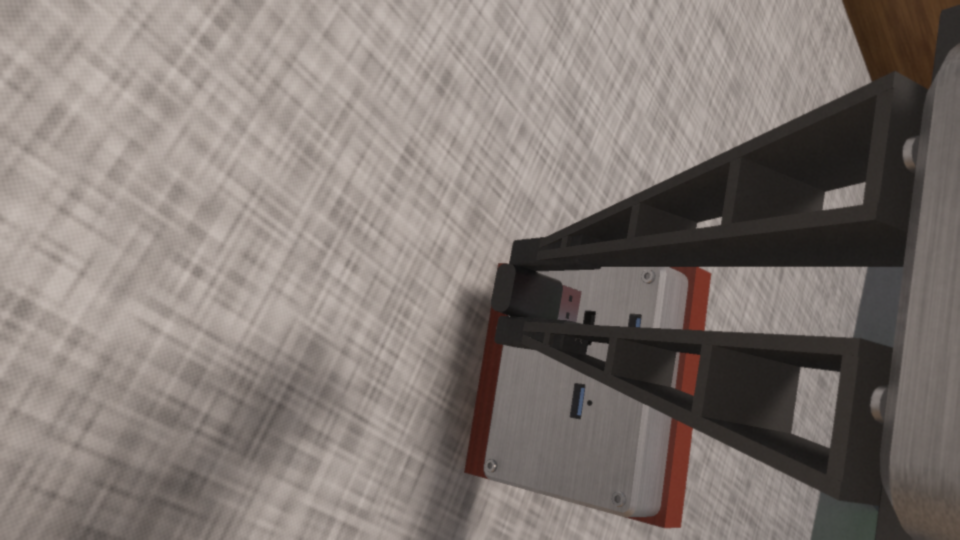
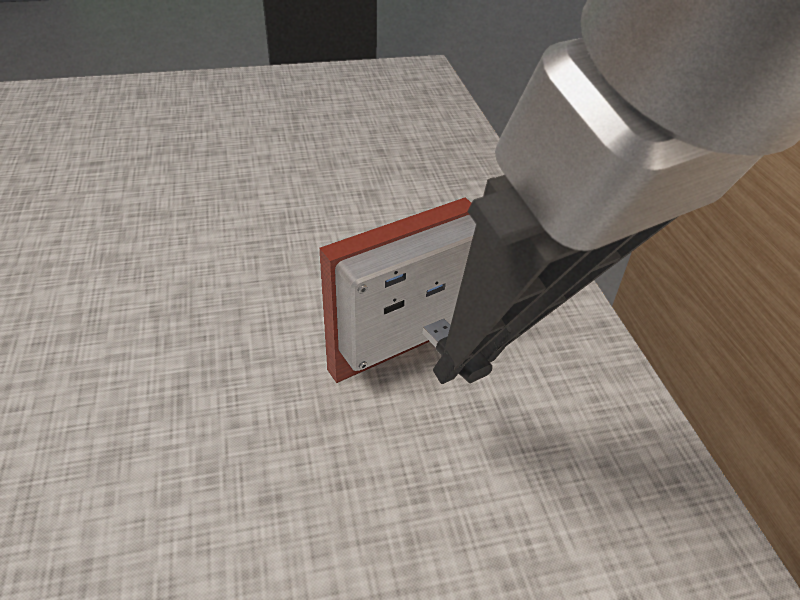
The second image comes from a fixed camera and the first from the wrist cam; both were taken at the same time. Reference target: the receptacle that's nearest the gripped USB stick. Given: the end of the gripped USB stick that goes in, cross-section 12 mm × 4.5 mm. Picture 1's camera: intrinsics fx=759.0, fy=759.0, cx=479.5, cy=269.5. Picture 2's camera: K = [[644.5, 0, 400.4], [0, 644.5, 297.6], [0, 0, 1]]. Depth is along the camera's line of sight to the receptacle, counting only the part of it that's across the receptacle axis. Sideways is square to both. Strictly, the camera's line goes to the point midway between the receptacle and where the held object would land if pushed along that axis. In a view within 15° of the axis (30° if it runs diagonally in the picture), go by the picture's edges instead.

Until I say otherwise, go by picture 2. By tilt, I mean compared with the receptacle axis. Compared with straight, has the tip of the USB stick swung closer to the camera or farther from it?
farther

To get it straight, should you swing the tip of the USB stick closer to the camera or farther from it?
closer

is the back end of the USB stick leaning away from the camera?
no

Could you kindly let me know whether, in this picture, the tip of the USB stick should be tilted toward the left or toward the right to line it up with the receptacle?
The tip should be tilted toward the right.

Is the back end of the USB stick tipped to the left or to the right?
right

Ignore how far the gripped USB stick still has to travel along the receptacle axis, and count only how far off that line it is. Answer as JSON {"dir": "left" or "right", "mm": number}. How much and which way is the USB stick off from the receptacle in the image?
{"dir": "left", "mm": 1.3}
